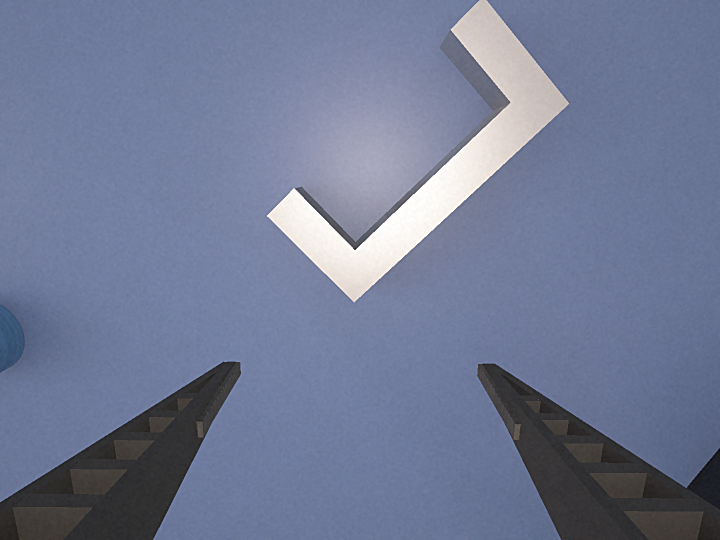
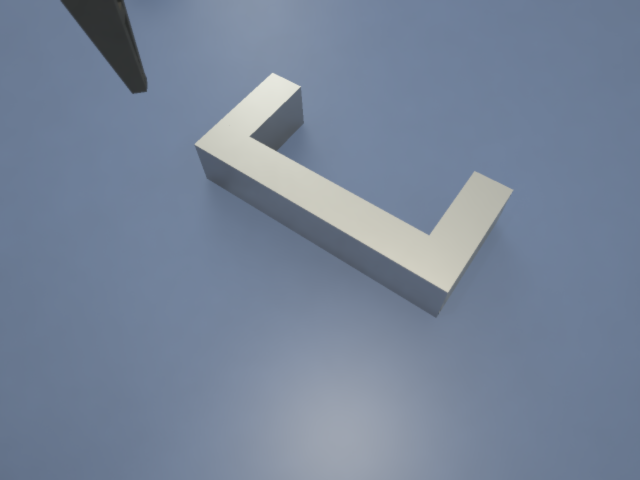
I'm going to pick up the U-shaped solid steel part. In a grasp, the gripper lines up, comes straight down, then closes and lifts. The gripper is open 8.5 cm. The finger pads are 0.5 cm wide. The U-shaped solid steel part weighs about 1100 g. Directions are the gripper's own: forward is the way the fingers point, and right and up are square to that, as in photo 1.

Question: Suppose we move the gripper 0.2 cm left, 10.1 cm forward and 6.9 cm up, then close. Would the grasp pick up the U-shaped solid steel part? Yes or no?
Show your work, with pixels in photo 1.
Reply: Open fingertips: (281, 172) and (433, 173)
Their height above the table: 0.9 cm
Way in: a finger hits the U-shaped solid steel part at (440, 169).
Answer: No
